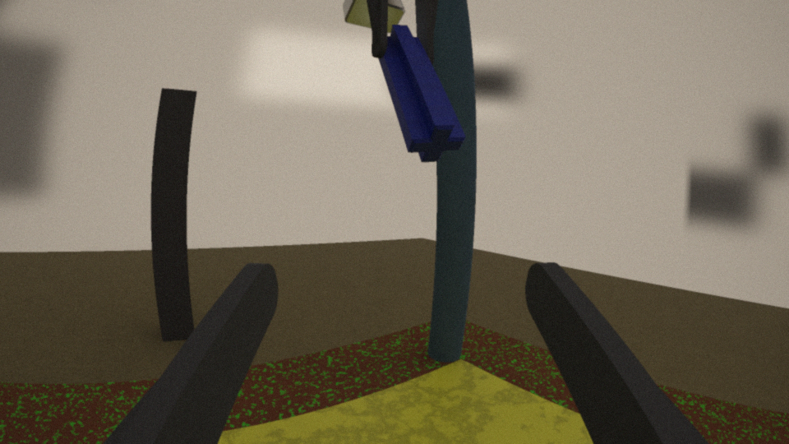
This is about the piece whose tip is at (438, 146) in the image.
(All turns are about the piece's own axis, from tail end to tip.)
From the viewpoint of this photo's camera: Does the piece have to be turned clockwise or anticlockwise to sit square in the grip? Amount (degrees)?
Clockwise, 15.9°
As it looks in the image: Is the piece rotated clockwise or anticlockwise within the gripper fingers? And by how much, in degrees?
Anticlockwise, 15.9°
